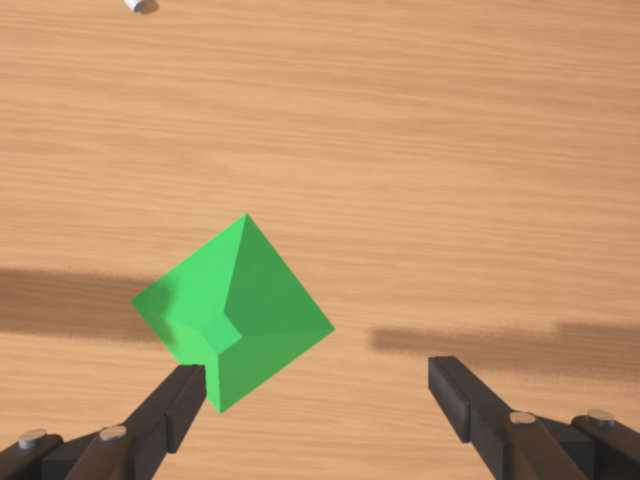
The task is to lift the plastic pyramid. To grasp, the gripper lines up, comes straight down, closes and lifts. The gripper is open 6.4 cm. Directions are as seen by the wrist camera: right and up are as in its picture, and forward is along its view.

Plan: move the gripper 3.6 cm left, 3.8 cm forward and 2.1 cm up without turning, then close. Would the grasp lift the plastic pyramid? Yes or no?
No
